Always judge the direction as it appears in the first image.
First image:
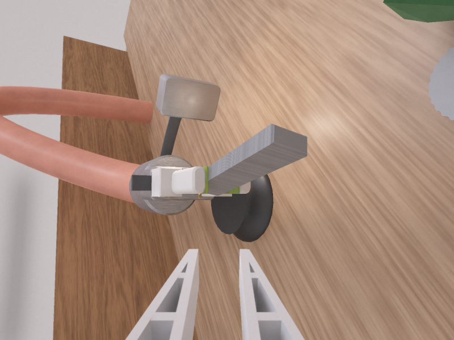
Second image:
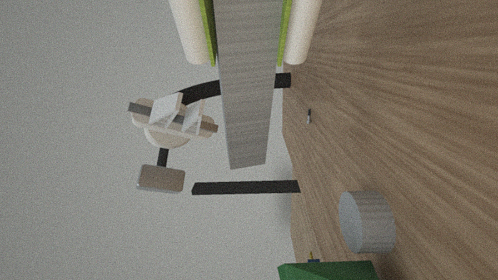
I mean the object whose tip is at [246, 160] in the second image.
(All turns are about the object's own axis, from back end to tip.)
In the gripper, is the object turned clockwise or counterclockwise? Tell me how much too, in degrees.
12.1° clockwise
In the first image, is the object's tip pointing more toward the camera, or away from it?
toward
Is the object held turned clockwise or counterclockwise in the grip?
clockwise
